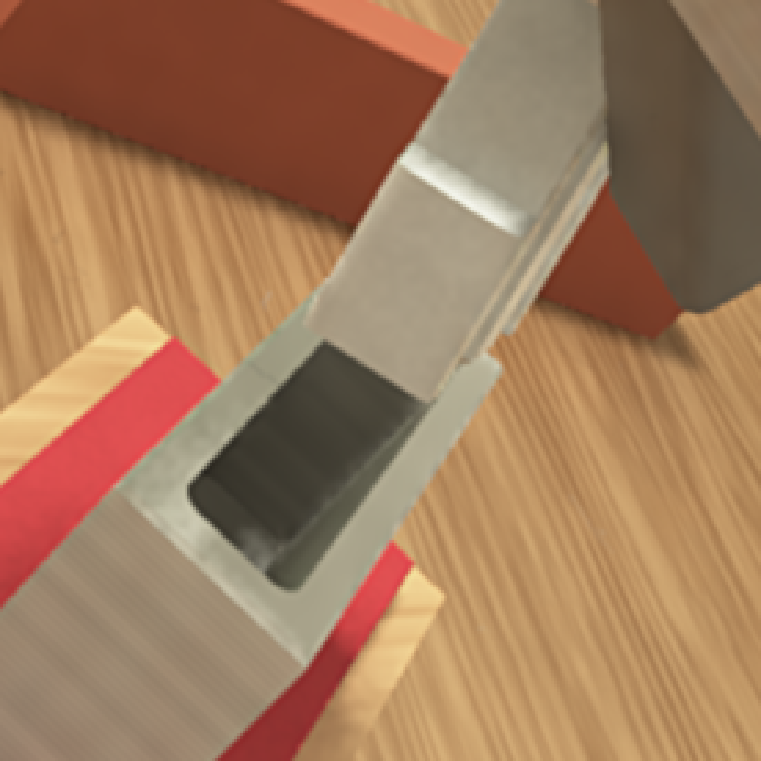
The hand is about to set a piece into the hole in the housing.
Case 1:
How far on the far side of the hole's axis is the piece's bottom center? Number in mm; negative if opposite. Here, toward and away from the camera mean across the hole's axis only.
-4.9
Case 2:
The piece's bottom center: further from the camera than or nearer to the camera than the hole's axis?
nearer
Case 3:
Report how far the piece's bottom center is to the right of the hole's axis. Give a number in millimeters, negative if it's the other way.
-0.3
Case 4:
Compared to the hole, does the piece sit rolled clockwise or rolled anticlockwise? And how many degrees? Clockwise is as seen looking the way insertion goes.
clockwise, 4 degrees
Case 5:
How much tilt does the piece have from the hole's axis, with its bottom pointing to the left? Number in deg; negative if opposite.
-13
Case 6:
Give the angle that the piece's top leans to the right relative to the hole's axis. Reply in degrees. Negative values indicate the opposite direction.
-13
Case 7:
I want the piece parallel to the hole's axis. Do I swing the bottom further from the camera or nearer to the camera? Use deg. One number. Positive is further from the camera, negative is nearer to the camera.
15
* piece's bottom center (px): (422, 327)
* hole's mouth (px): (344, 415)
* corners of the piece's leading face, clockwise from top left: (299, 323), (418, 269), (515, 330), (426, 404)
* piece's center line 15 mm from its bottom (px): (555, 107)
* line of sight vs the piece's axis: 79 degrees
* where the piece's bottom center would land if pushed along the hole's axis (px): (311, 443)
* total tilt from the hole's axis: 20 degrees
